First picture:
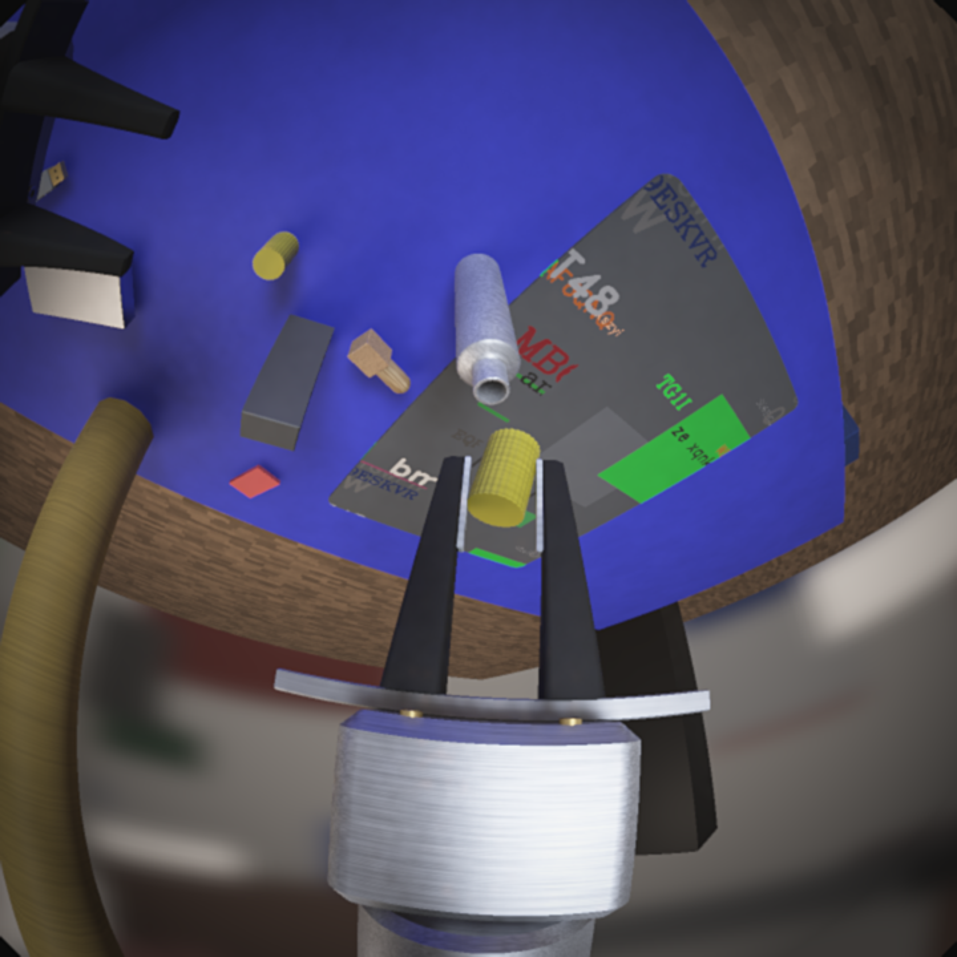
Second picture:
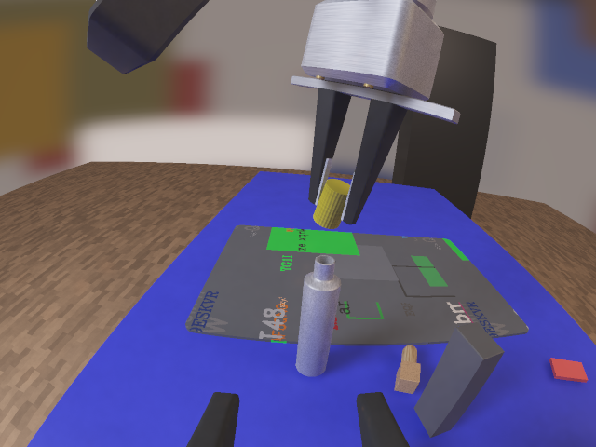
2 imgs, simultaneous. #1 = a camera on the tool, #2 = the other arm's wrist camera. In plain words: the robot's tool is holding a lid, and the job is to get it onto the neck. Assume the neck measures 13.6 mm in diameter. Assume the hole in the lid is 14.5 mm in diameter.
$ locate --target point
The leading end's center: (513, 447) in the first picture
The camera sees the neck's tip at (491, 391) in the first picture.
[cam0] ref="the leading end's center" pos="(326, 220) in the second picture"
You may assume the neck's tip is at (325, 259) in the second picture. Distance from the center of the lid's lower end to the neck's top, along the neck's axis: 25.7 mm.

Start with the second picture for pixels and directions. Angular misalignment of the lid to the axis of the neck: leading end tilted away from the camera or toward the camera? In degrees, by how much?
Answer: Away, 13°
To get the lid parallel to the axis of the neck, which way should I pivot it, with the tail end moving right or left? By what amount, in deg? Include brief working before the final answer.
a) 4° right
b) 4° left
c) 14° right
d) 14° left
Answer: Leading end at (326, 220)
20 mm back along its center line: (337, 194)
If it were straight, that would be at (329, 190)
The difference has a component of 8.0 px right
At about 1.63 px/mm, that's 8.0 / 1.63 = 4.9 mm
Its tail end leans asin(4.9 / 20) = 14° that way, so its leading end points left
Answer: d
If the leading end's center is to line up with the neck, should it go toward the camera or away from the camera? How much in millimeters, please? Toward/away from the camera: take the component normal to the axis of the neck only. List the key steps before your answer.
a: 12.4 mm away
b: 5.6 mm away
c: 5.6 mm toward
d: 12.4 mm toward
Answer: The second picture: leading end at (326, 220), neck at (325, 259)
The first picture: leading end at (513, 447), neck at (491, 391)
Let g be the gap along the axis, d the offset away from the second picture's camera, and s the offset to the right in the second picture
s ≈ -2.4 mm
In the second picture it looks 25.3 mm out along the axis: 0.88 g + 0.47 d = 25.3
In the first picture it looks 5.3 mm across the axis (right is positive): 0.6 d - 0.8 s = 5.3
Solving: g = 25.7 mm, d = 5.6 mm
Answer: c
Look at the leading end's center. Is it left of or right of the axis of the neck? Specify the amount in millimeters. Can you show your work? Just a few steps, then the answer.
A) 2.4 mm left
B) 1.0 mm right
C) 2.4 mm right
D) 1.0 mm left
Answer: Leading end at (326, 220), neck at (325, 259)
Gap along the axis ≈ 25.7 mm
Pushed straight on, it lands at (322, 255)
Its miss has a component of 3.6 px left
Scale that way ≈ 1.5 px/mm
Offset = 3.6 / 1.5 = 2.4 mm
Answer: A
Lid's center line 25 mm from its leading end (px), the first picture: (495, 508)
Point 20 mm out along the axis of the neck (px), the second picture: (328, 232)
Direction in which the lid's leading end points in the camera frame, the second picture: [-0.28, 0.77, 0.57]
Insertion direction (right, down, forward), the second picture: [-0.07, 0.93, 0.37]
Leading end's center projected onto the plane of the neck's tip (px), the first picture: (506, 396)
